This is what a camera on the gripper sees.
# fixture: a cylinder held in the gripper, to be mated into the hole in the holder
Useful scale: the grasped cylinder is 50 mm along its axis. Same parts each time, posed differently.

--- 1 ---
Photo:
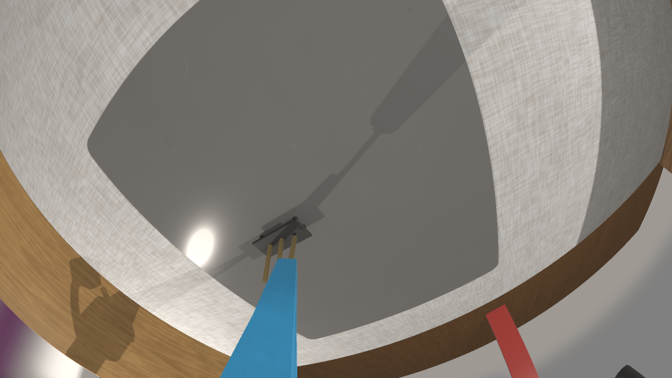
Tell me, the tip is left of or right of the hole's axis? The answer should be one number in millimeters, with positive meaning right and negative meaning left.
1
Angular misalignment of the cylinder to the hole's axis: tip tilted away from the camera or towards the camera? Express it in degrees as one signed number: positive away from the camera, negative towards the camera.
15

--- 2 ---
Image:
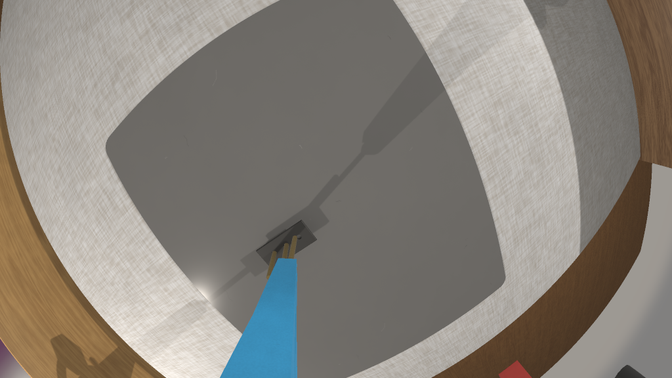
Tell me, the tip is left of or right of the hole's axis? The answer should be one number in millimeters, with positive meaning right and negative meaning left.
-3
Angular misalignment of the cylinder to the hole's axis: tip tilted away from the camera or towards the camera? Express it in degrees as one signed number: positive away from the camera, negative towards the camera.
-4

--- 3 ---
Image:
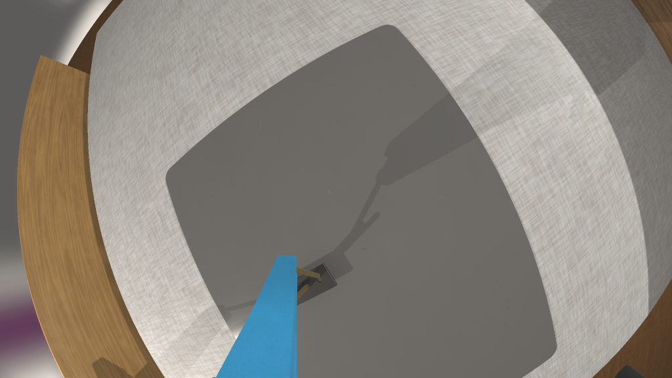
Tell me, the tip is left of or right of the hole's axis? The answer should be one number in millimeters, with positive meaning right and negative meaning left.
1
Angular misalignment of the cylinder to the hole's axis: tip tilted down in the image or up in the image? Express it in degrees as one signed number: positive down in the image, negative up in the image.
22

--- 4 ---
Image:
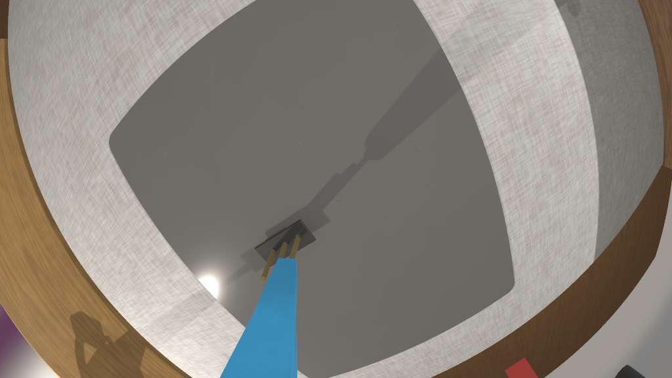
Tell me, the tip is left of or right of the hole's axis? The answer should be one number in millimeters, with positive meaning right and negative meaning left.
1

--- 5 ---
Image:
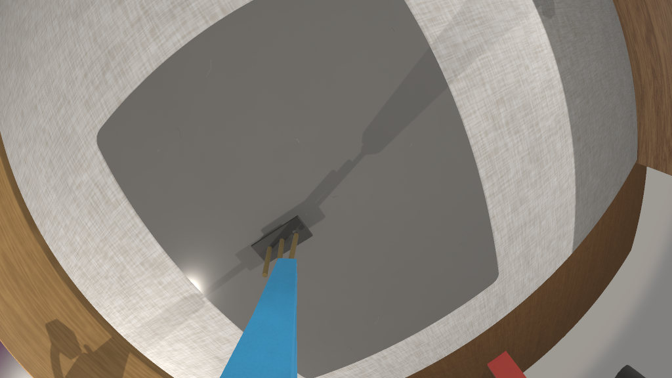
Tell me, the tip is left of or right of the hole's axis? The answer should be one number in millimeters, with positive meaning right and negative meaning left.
1
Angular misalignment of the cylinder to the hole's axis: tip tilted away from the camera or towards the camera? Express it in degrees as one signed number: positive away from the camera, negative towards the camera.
-4

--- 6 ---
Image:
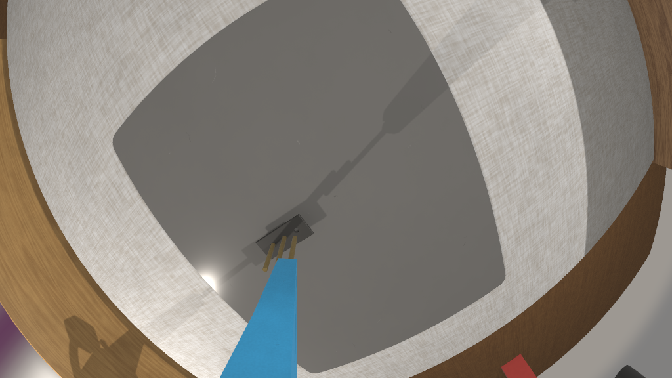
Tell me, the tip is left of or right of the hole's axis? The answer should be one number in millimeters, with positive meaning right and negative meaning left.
0
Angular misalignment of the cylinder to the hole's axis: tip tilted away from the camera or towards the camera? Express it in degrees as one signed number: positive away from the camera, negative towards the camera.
0

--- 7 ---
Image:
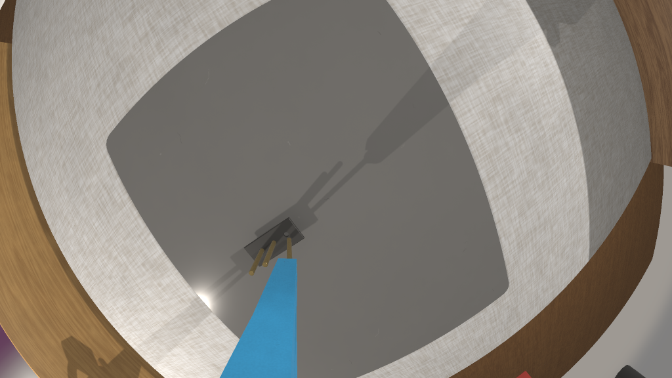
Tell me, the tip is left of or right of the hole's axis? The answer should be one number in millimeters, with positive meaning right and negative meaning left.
3
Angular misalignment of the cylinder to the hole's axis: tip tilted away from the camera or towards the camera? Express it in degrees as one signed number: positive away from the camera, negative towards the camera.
-1

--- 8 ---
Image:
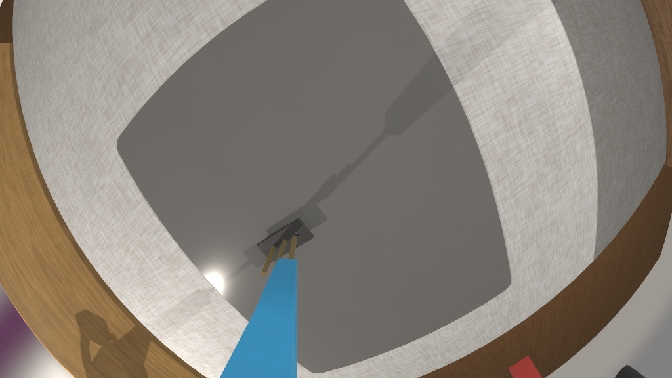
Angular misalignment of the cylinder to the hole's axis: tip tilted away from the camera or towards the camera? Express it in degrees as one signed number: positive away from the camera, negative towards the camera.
1
